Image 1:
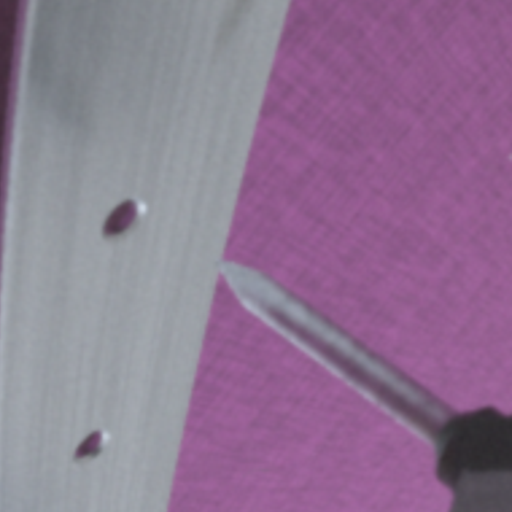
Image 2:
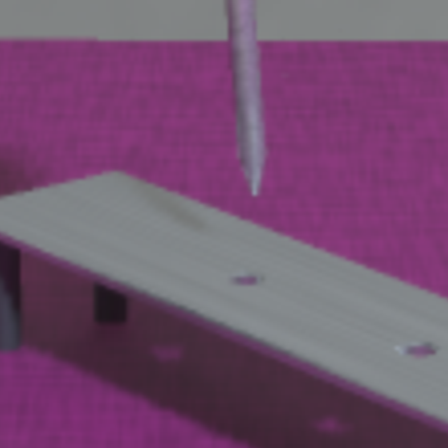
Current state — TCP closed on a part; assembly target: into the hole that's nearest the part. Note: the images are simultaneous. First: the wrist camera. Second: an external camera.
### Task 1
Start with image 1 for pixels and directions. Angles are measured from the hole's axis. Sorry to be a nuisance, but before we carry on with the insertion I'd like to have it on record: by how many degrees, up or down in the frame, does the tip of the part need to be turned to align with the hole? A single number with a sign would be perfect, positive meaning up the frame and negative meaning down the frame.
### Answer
+5°
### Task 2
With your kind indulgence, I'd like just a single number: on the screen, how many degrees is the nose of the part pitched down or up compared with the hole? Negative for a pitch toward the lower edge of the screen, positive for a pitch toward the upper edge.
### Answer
-5°
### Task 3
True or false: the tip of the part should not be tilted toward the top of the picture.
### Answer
False
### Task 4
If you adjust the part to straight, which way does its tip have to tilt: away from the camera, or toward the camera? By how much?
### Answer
Toward the camera, 6 degrees
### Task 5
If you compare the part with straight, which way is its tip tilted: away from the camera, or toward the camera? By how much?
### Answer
Away from the camera, 6 degrees
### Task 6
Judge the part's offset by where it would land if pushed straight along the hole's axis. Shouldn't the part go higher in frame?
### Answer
No
